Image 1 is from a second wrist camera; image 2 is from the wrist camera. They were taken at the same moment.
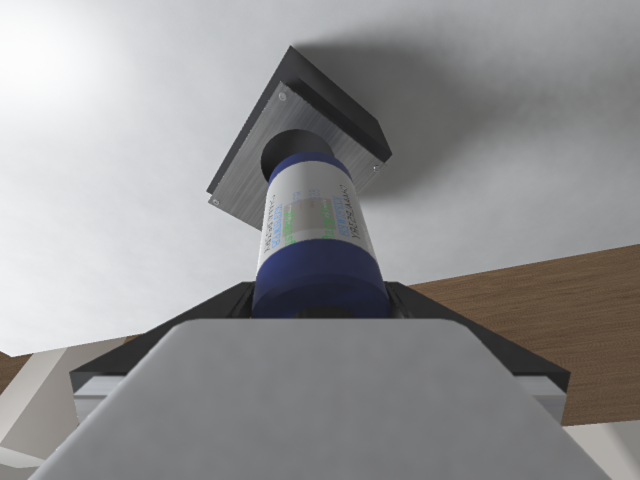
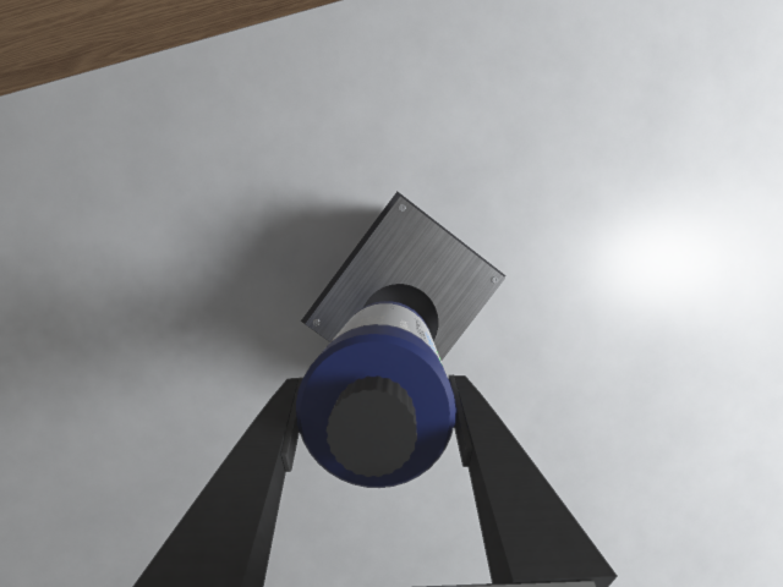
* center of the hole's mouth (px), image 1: [298, 166]
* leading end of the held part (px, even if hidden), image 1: [310, 190]
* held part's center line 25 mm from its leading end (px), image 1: [312, 214]
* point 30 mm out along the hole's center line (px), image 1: [295, 188]
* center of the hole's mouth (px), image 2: [399, 323]
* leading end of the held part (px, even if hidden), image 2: [386, 344]
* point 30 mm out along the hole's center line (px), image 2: [402, 331]
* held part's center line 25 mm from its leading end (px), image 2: [384, 356]
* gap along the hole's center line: 41.2 mm
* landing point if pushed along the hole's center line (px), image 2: [385, 330]
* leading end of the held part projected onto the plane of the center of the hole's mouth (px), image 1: [312, 160]

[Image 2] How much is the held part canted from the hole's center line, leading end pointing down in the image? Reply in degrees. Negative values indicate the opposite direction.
0

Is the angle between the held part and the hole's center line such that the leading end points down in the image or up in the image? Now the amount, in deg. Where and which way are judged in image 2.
0°

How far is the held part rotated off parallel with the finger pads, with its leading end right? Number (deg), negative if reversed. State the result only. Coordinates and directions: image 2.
4

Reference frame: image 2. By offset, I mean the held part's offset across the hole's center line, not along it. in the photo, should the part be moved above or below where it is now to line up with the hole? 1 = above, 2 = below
1

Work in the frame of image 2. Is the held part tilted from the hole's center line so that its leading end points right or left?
right
